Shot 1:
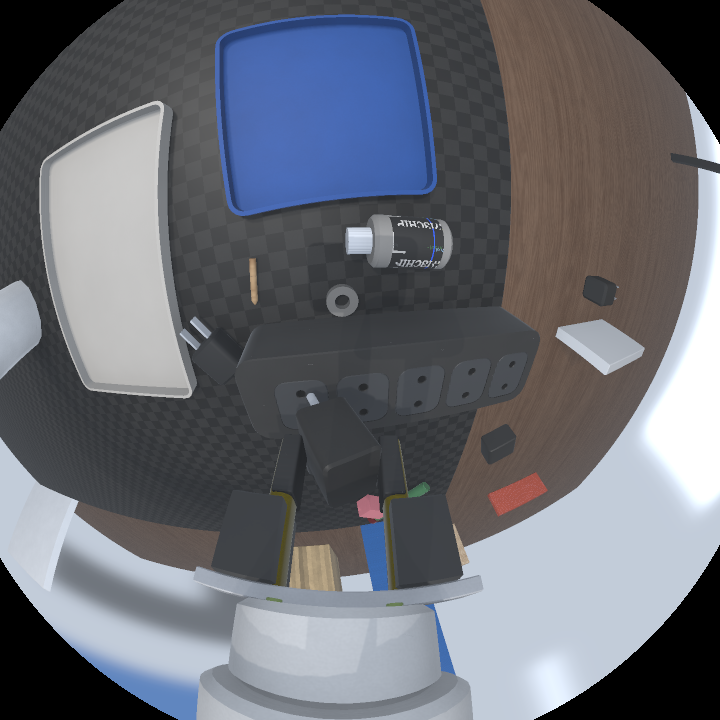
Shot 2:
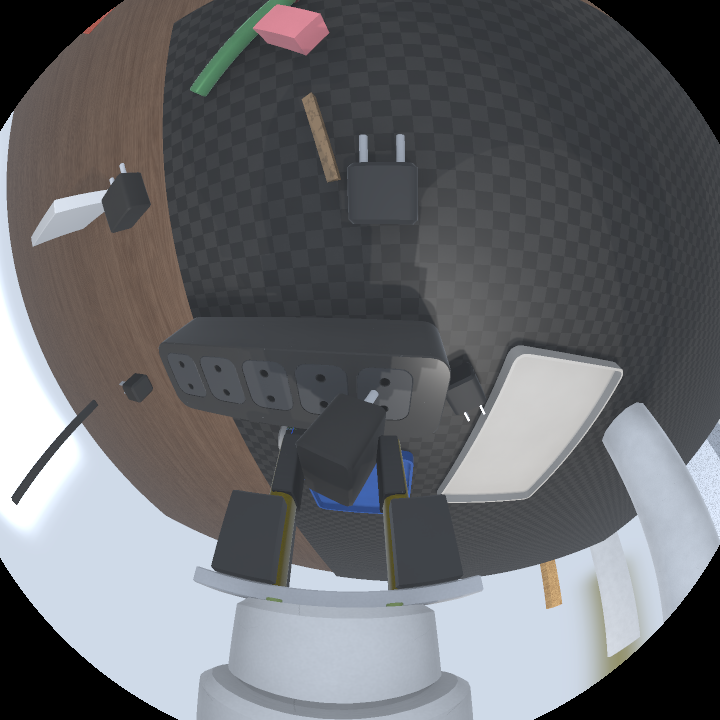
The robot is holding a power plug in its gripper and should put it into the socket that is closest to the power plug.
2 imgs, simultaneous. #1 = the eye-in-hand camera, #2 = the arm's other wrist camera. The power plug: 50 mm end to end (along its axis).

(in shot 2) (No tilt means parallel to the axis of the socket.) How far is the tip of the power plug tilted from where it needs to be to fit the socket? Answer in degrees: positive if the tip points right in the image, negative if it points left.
+19°
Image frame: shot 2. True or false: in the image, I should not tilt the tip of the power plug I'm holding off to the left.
False
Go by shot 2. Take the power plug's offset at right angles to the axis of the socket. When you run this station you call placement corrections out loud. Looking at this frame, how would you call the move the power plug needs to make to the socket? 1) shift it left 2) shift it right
2
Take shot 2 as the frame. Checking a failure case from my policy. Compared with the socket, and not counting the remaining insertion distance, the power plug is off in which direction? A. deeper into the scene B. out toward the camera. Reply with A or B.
A
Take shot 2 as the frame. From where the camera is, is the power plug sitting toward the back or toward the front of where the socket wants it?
back
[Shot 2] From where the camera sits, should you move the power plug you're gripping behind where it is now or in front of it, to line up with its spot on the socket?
In front
